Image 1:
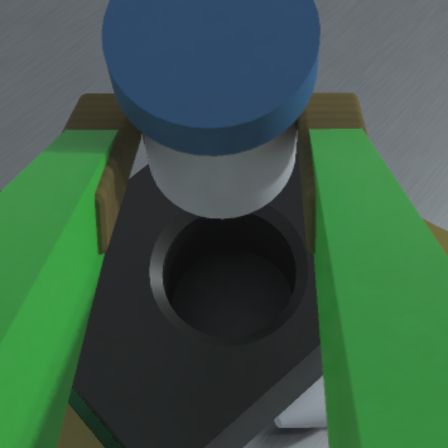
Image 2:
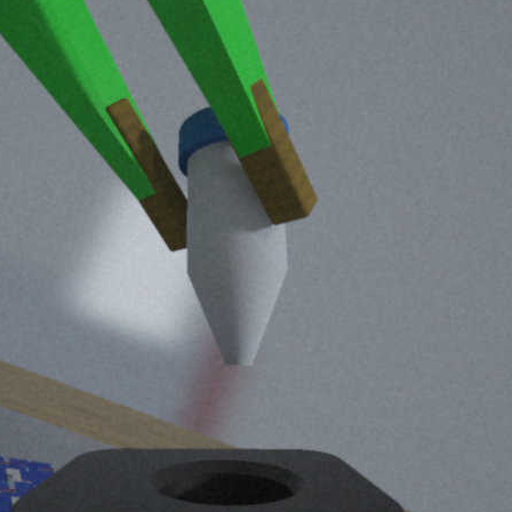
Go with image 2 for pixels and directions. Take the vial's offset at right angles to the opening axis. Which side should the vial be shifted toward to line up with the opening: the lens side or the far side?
the lens side
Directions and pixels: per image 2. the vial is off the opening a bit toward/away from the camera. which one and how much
away, 3 mm
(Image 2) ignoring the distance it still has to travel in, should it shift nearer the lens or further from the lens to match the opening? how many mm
nearer the lens, 3 mm
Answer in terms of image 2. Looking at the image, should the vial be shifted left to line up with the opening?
Yes
